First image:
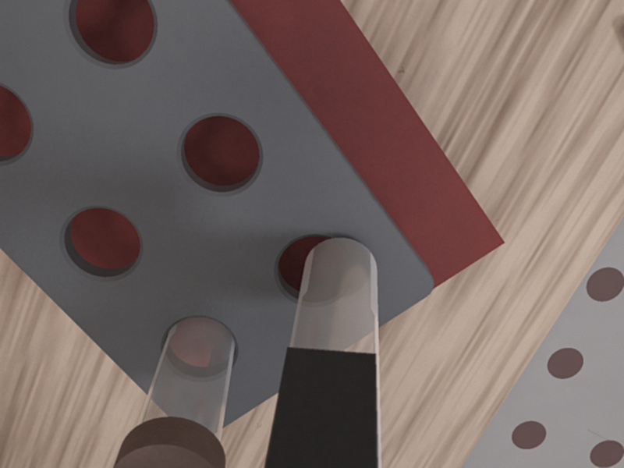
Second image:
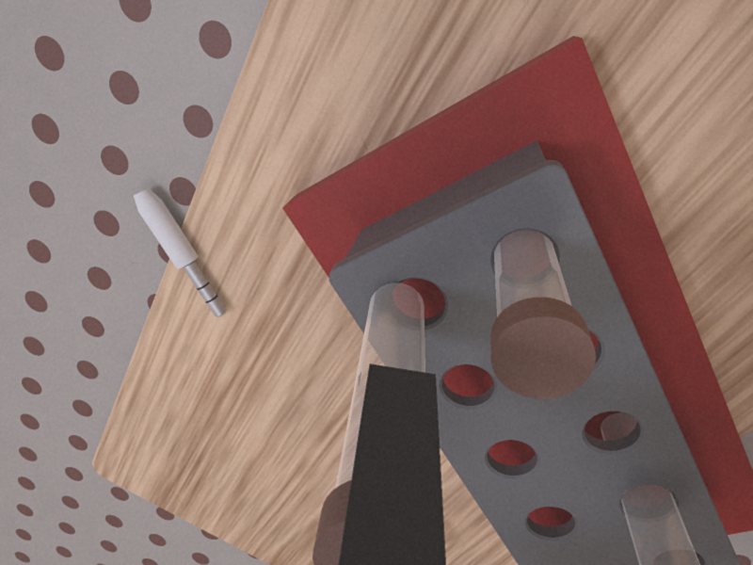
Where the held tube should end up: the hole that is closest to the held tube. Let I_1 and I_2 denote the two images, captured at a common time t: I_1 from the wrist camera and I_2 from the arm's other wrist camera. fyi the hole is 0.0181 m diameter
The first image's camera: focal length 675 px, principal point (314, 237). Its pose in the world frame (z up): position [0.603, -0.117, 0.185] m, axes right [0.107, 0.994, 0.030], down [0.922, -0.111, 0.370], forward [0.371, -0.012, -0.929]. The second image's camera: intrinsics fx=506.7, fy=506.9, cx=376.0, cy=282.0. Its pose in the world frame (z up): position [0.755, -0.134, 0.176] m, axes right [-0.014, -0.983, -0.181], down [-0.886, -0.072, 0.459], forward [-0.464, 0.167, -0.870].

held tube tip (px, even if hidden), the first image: (340, 268)
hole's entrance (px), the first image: (314, 271)
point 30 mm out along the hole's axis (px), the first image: (318, 332)
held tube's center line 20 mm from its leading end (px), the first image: (337, 311)
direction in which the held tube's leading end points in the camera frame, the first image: [0.07, -0.42, 0.90]
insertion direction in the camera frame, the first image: [-0.03, -0.37, 0.93]
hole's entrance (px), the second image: (417, 304)
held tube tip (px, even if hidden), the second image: (396, 305)
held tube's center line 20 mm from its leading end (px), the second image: (394, 337)
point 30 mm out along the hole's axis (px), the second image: (405, 359)
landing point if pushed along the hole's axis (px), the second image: (397, 304)
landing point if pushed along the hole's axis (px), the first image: (340, 266)
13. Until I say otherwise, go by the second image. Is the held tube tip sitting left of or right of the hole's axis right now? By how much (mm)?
6.3 mm left
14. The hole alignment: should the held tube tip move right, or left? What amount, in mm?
6.3 mm right
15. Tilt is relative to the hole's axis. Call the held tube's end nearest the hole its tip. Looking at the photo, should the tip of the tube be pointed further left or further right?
It should be pointed further right.
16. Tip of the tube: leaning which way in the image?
Left
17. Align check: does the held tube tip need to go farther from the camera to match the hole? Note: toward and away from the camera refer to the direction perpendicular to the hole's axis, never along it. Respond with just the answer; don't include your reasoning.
no
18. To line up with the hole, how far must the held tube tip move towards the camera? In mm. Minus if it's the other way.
1.8
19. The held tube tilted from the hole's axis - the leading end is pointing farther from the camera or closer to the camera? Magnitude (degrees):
4° farther
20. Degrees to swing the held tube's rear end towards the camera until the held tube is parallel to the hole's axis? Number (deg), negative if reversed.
-4
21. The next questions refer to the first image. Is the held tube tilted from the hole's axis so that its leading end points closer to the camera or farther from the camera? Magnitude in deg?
3° closer
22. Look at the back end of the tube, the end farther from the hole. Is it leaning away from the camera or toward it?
Away
